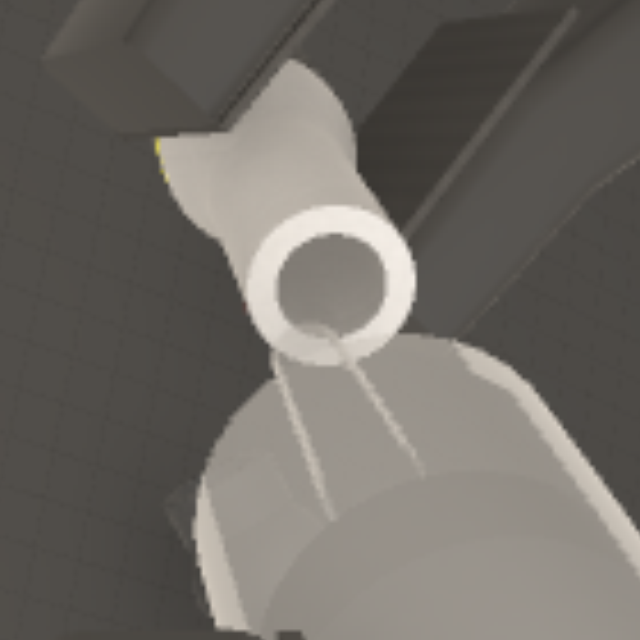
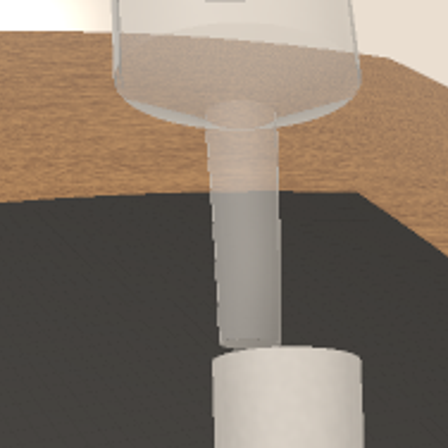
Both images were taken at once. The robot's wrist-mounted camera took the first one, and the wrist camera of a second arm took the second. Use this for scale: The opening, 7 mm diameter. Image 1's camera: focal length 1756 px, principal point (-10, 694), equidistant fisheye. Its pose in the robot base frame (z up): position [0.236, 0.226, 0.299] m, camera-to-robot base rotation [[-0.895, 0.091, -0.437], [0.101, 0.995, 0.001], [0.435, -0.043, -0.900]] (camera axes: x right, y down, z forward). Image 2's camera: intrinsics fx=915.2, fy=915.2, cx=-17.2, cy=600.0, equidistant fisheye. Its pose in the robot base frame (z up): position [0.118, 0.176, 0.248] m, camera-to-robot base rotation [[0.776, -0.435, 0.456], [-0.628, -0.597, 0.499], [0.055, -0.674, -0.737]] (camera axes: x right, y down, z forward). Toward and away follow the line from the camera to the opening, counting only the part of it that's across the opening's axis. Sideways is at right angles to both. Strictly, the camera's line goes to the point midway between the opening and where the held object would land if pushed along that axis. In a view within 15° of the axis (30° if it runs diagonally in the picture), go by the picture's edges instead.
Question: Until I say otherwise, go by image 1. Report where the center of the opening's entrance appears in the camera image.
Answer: (331, 286)
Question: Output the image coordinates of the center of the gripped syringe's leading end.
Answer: (308, 356)
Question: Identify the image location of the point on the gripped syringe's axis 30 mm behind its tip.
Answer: (425, 595)
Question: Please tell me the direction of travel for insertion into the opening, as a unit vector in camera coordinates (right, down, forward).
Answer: [-0.02, -0.57, 0.82]
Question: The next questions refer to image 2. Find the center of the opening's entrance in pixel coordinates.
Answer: (286, 361)
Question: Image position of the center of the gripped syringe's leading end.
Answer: (249, 344)
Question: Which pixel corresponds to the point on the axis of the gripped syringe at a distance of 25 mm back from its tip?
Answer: (235, 48)
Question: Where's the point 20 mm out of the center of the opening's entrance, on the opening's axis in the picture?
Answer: (266, 106)
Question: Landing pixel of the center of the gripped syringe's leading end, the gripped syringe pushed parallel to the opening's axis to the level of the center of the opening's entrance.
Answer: (250, 370)
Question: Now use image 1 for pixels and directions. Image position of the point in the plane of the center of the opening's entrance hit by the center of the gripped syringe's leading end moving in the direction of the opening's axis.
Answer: (302, 344)
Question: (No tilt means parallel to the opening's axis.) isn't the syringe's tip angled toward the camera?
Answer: no
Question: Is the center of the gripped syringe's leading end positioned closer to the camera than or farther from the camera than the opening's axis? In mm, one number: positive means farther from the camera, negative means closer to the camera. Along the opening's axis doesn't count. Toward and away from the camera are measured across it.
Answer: 2.7
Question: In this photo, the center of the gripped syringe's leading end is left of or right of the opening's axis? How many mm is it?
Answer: left, 3.2 mm
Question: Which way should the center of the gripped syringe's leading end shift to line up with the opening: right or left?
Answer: right
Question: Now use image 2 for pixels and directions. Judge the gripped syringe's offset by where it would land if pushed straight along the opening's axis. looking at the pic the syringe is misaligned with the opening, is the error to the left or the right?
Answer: to the left
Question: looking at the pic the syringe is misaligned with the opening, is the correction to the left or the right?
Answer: to the right
